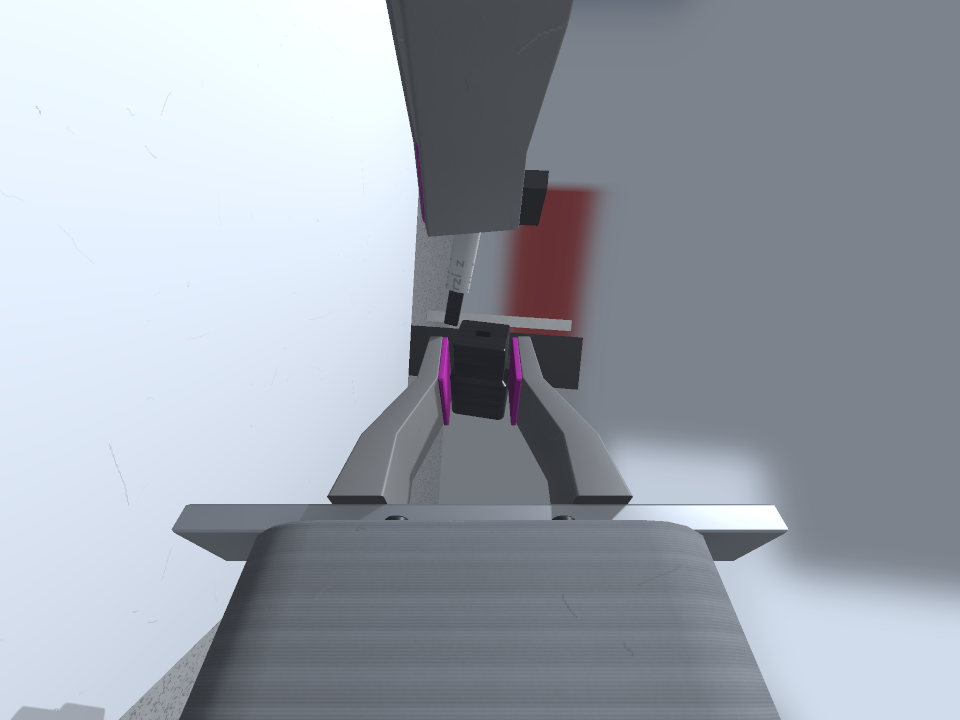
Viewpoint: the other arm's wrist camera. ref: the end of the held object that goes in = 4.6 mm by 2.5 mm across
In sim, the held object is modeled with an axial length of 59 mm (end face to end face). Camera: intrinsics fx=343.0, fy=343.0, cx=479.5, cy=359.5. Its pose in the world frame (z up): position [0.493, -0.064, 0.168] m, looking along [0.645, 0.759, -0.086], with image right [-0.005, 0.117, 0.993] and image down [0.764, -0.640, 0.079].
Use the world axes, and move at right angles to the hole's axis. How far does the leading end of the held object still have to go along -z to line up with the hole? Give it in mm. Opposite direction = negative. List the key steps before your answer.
Move right ≈ 10.5 mm, along [0.01, 0.15, 0.99]
Move to the far side ≈ -2.2 mm, along [0.00, 0.99, -0.15]
z: 10.5 × 0.99 + -2.2 × -0.15 = 10.7 mm
Final answer: -10.7
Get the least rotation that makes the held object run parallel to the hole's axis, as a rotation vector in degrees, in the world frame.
[0, -10, 3]
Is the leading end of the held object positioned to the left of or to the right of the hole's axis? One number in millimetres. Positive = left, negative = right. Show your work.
Tip at (451, 323), hole at (482, 333)
Gap along the axis ≈ 2.8 mm
Pushed straight in, it lands at (451, 330)
Its miss has a component of 31.2 px left
Scale that way ≈ 2.96 px/mm
Offset = 31.2 / 2.96 = 10.5 mm
Final answer: 10.5
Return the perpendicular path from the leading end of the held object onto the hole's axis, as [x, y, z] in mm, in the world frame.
[0.1, -0.6, 10.8]
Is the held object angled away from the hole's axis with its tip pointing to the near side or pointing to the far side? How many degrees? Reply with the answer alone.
near side, 2°
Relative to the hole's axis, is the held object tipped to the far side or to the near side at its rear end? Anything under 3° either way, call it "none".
none
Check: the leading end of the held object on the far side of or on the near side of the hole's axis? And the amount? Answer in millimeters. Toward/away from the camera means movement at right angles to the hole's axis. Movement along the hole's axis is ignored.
far side, 2.2 mm
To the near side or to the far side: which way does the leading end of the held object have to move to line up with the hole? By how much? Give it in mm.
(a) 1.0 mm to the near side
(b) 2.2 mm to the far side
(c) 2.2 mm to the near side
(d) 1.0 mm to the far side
c
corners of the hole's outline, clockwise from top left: (475, 330), (491, 332), (489, 337), (474, 335)
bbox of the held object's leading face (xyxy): [443, 319, 458, 326]
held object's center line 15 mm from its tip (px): (458, 282)
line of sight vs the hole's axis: 55°
